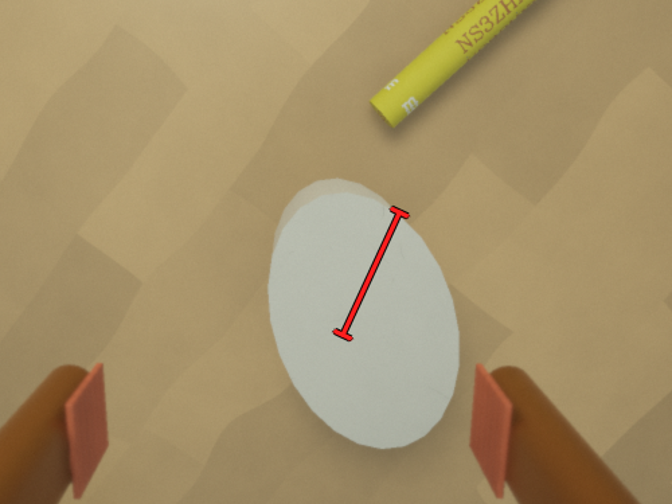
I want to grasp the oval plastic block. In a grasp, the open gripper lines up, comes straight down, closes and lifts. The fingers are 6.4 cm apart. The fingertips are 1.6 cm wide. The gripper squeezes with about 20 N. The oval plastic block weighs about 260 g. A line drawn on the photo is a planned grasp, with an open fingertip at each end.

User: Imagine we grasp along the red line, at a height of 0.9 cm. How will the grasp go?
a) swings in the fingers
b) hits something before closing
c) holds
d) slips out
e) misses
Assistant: b
